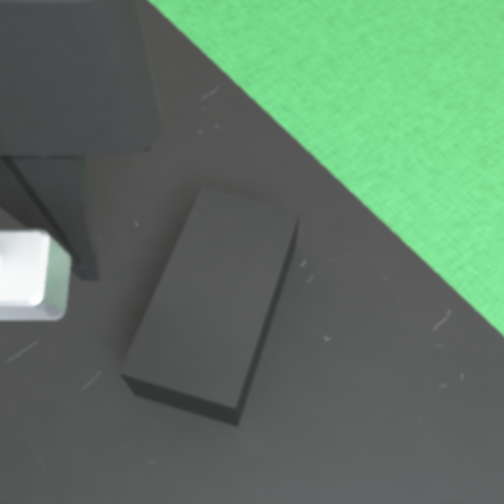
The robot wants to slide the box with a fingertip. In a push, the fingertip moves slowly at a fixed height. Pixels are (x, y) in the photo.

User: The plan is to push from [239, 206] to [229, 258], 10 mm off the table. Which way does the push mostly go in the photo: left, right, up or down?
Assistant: down

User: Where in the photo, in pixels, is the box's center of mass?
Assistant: [219, 302]

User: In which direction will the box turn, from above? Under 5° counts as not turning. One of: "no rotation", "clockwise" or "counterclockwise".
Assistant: no rotation
